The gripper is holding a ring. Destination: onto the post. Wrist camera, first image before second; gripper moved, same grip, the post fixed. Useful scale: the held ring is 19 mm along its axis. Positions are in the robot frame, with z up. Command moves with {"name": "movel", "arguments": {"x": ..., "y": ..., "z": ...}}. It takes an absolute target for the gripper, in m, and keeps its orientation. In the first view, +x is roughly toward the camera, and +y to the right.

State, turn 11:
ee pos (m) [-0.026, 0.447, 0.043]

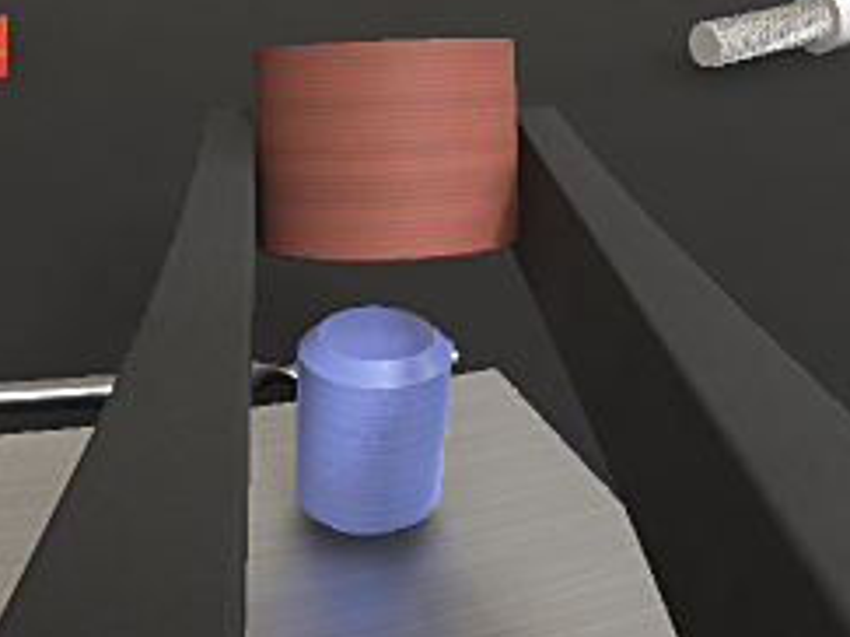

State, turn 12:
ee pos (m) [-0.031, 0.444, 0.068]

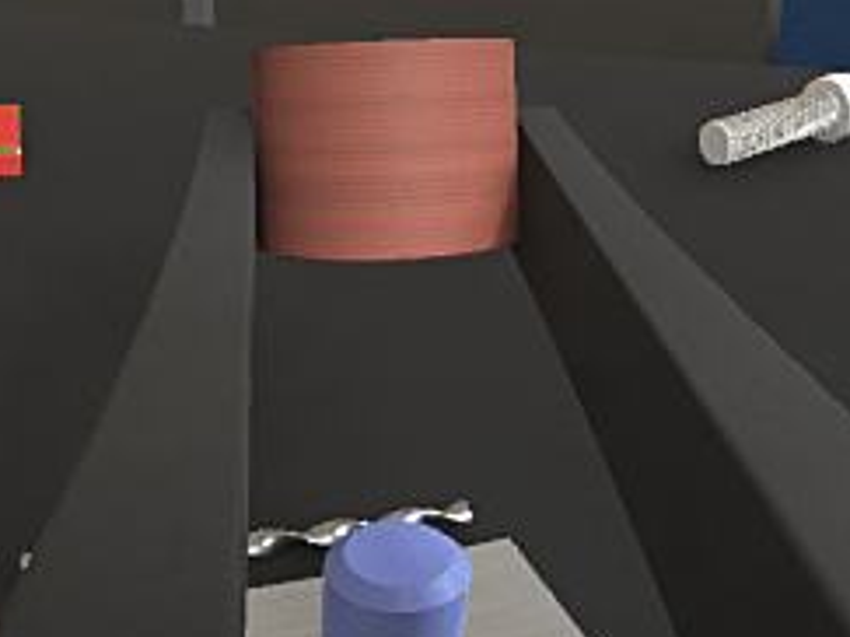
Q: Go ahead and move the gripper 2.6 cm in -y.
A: {"name": "movel", "arguments": {"x": -0.031, "y": 0.418, "z": 0.068}}
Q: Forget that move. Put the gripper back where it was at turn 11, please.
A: {"name": "movel", "arguments": {"x": -0.026, "y": 0.447, "z": 0.043}}
